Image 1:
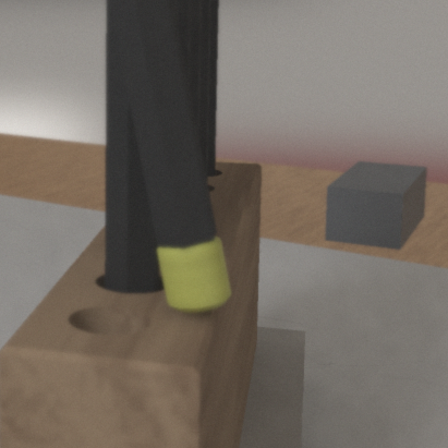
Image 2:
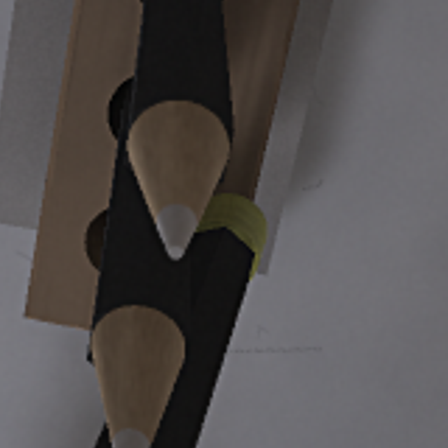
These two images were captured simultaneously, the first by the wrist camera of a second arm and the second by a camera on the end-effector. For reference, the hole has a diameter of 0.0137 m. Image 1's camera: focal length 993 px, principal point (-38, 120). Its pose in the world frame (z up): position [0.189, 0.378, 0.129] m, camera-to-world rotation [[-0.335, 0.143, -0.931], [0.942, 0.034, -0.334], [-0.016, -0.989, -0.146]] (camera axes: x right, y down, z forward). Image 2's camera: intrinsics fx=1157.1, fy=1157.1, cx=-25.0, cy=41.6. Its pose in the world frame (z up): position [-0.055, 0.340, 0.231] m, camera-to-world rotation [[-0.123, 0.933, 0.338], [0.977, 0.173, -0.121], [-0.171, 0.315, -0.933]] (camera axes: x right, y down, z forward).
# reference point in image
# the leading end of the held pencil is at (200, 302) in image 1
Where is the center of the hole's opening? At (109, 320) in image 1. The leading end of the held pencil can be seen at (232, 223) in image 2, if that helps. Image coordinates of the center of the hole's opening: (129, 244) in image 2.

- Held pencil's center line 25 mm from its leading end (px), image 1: (172, 160)
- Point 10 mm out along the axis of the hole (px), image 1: (109, 262)
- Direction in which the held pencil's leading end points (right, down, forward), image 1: [0.21, 0.97, 0.11]
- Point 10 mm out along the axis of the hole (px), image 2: (126, 278)
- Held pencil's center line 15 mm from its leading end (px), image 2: (213, 272)
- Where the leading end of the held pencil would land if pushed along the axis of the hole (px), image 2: (231, 217)
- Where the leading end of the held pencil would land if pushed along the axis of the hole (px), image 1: (199, 313)
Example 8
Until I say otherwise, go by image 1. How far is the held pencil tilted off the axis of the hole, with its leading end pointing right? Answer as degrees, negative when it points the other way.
11
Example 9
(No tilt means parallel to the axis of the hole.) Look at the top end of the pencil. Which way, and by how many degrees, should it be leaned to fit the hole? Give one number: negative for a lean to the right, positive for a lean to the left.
-11°
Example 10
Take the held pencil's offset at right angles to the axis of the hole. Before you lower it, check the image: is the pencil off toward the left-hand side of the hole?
No
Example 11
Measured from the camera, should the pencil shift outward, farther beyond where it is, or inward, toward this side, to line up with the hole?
Inward
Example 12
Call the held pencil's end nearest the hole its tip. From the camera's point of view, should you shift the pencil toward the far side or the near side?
The near side
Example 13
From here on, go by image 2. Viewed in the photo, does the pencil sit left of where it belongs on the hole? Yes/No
No
